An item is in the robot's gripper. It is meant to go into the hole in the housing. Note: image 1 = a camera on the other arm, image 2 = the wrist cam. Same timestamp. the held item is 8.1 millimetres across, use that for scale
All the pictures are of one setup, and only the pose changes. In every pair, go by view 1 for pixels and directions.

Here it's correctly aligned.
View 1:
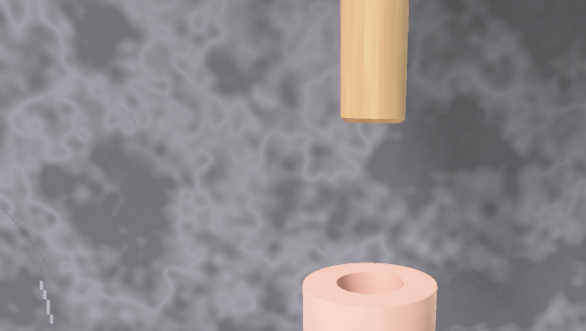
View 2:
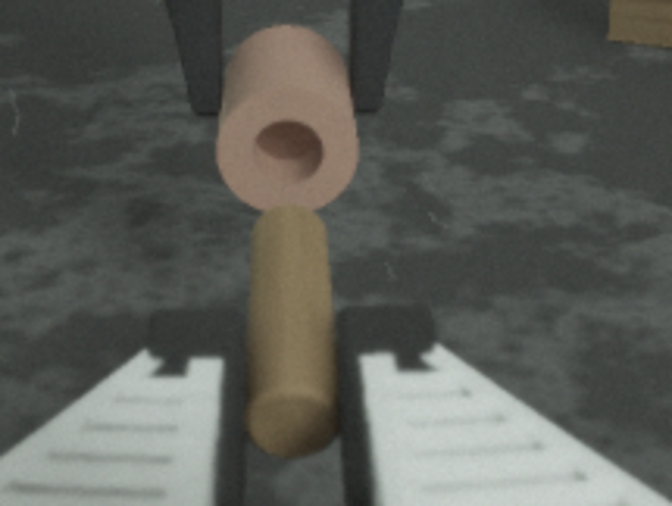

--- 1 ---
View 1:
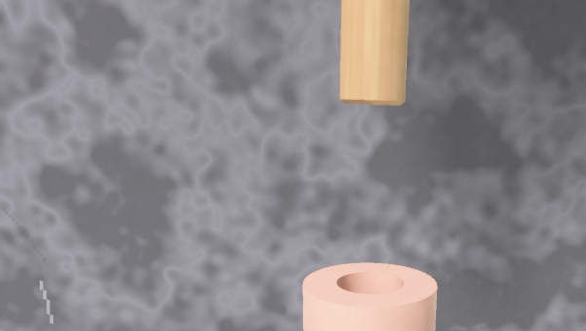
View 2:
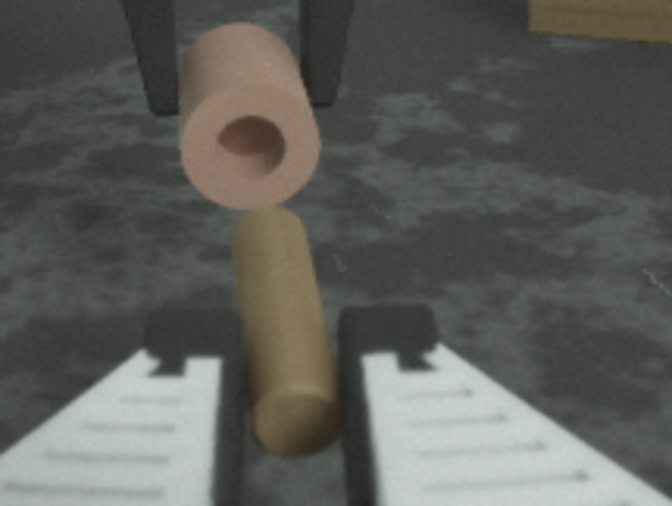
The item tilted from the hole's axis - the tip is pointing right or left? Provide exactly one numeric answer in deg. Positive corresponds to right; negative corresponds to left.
-1
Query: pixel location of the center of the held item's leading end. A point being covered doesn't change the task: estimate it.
[372, 104]

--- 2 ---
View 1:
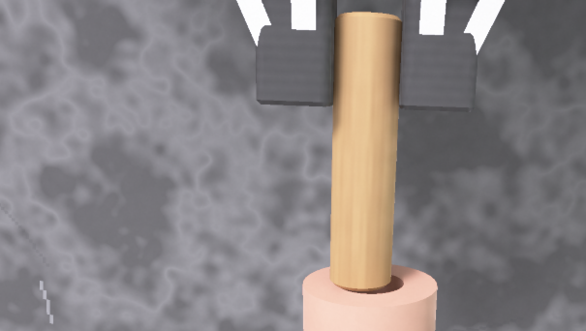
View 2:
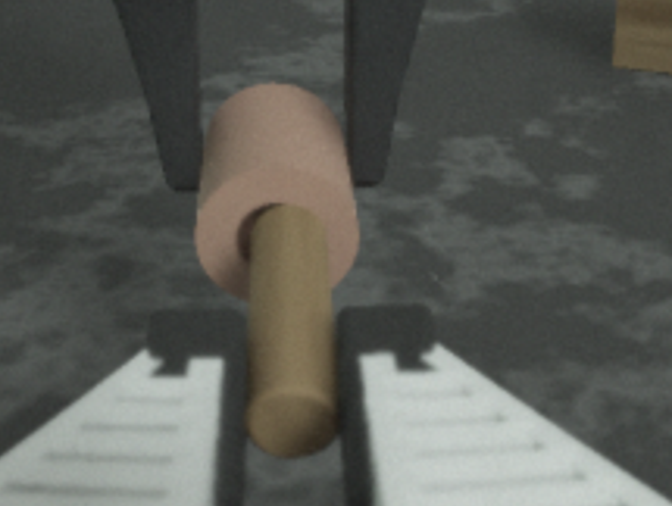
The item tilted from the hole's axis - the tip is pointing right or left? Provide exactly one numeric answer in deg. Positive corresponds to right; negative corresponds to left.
-1
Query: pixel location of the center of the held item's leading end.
[360, 282]

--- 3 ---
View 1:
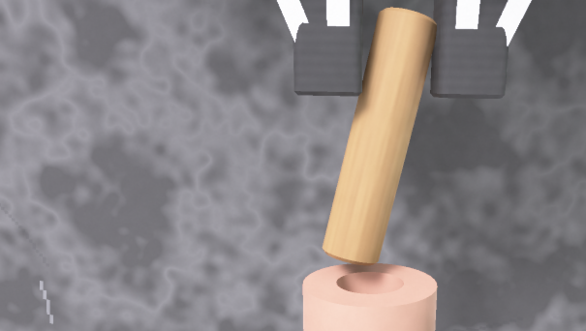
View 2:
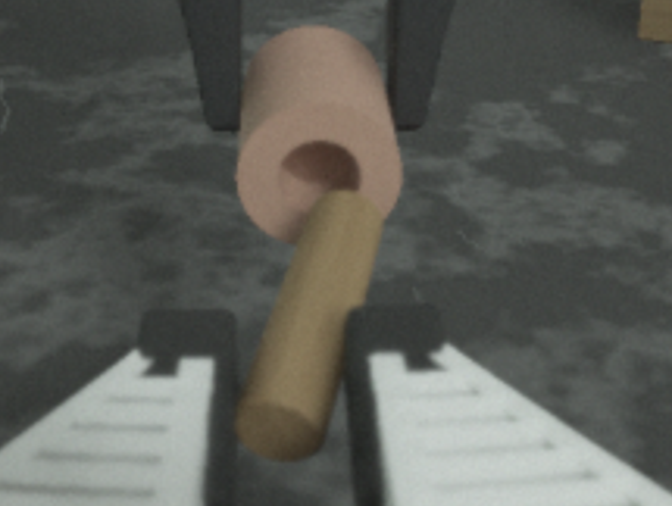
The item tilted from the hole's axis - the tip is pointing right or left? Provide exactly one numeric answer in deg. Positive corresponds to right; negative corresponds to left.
-13
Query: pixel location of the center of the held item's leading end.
[349, 257]
